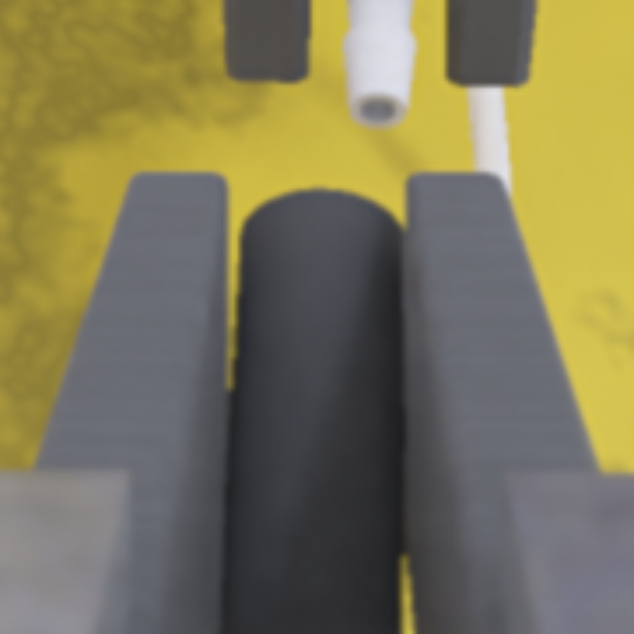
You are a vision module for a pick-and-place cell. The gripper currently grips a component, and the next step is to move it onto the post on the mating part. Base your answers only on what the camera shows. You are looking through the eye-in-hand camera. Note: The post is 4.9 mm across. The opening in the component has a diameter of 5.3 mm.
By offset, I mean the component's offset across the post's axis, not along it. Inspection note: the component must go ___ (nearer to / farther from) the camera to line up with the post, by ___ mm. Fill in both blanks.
Farther from, 2 mm
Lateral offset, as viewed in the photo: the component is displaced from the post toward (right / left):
Left
